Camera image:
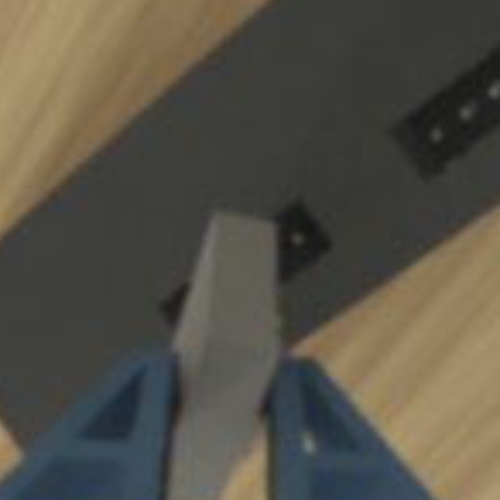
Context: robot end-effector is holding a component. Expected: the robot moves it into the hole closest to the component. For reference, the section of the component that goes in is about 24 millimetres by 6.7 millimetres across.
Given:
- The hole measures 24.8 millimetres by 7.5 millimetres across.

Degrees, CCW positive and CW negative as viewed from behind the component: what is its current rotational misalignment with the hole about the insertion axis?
31°

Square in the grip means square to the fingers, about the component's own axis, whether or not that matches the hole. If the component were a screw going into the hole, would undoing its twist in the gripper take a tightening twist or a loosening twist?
It would take a loosening twist of 12 degrees.

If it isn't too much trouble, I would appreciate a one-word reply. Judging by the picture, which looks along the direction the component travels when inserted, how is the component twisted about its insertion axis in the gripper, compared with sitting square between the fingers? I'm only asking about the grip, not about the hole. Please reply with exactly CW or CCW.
CW

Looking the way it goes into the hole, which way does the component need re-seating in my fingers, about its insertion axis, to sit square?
Counterclockwise

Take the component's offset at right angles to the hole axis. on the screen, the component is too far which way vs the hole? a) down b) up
b

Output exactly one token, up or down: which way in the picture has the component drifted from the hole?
up

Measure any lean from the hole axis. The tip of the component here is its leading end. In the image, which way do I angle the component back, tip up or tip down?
Tip down

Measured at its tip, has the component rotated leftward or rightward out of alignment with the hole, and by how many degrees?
Leftward, 20°

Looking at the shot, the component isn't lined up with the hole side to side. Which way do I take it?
Left
